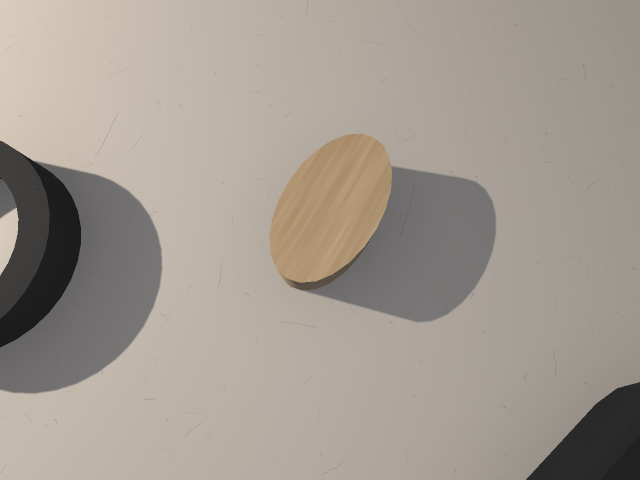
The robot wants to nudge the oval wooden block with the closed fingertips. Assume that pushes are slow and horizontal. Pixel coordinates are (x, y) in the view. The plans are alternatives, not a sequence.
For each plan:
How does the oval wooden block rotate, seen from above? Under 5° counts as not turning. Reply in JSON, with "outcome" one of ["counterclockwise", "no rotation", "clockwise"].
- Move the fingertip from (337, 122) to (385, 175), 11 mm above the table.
{"outcome": "clockwise"}
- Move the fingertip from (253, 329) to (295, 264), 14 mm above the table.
{"outcome": "no rotation"}
